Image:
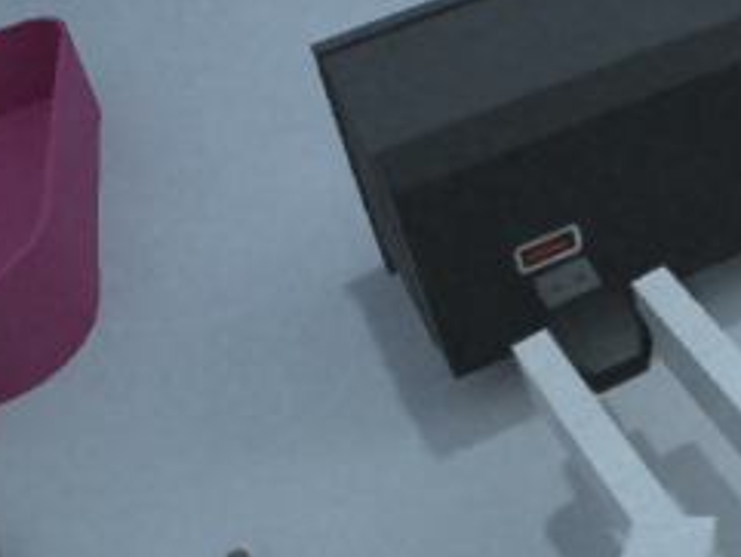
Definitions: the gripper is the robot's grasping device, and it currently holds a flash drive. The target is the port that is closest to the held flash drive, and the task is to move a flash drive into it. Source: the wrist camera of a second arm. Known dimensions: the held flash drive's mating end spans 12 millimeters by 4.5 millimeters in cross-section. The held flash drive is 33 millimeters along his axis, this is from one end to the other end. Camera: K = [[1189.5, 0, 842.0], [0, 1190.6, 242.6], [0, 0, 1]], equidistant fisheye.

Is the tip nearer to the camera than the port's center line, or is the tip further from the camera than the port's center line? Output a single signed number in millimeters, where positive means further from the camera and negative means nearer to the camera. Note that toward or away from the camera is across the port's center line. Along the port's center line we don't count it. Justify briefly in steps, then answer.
Tip at (561, 275), port at (548, 249)
Gap along the axis ≈ 6.7 mm
Pushed straight in, it lands at (549, 257)
Its miss has a component of 7.4 px further from the camera
Scale that way ≈ 3.6 px/mm
Offset = 7.4 / 3.6 = 2.1 mm
=> 2.1

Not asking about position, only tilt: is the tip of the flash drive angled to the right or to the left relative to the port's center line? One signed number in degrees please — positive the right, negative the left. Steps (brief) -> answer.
Tip at (561, 275)
30 mm back along its center line: (615, 365)
If it were straight, that would be at (622, 362)
The difference has a component of 7.3 px to the left
At about 5.26 px/mm, that's 7.3 / 5.26 = 1.4 mm
Its rear end leans asin(1.4 / 30) = 3° that way, so its tip points to the right
=> 3

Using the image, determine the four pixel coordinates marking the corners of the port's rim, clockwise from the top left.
(519, 251), (573, 228), (577, 246), (524, 269)

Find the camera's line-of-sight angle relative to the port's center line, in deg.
41 degrees

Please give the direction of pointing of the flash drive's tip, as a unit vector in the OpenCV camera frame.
[-0.51, -0.55, 0.67]
